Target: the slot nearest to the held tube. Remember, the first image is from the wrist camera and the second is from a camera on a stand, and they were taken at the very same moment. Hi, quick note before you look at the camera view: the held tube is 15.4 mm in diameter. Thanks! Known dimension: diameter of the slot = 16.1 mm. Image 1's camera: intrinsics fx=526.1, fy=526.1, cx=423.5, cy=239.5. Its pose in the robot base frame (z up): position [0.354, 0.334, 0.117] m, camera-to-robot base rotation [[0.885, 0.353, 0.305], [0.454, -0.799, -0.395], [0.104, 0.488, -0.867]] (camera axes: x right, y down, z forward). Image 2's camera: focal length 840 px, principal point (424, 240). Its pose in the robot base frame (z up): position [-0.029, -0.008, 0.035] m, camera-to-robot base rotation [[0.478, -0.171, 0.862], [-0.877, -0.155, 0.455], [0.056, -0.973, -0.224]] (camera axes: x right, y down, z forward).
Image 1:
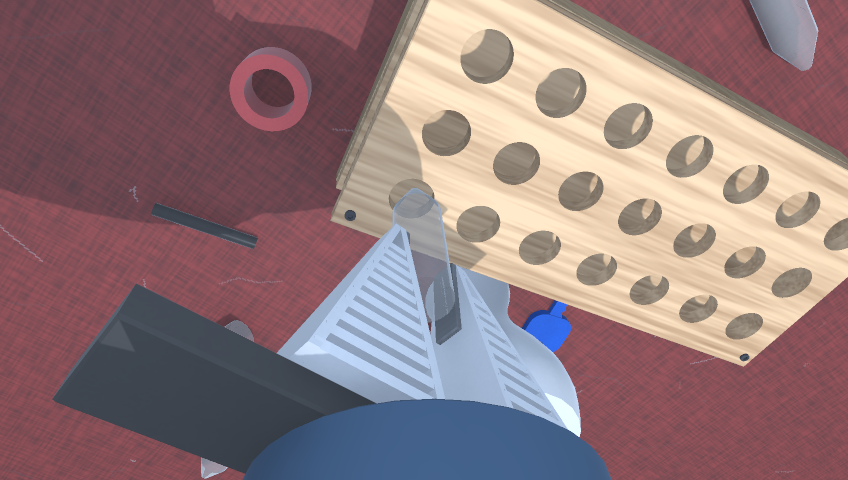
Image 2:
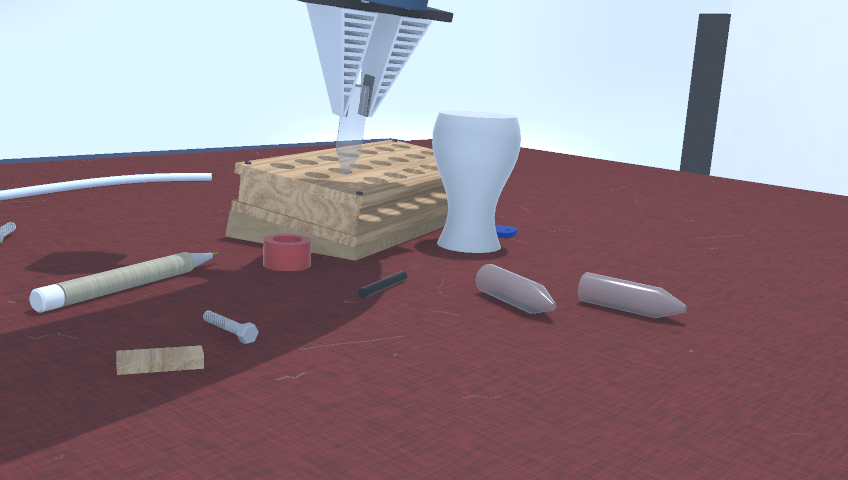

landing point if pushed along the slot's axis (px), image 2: (344, 183)
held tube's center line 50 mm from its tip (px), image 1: (423, 290)

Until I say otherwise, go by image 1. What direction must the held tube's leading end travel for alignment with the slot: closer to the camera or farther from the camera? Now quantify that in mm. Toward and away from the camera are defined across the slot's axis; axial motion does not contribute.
farther, 6 mm

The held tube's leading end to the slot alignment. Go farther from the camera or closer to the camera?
farther
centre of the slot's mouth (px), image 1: (411, 199)
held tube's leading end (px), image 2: (345, 173)
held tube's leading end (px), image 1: (415, 192)

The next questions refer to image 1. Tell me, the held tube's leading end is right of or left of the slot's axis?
right

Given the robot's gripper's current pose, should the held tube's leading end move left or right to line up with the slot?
left
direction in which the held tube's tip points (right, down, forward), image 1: [-0.06, -0.57, 0.82]

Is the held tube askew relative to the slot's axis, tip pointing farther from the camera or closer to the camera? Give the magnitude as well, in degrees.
0 degrees
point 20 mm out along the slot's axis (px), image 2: (357, 153)
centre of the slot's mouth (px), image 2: (353, 185)
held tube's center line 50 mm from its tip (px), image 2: (356, 92)
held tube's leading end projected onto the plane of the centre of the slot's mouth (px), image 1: (414, 183)
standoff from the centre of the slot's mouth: 6 mm
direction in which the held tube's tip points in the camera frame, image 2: [-0.15, 0.95, 0.27]
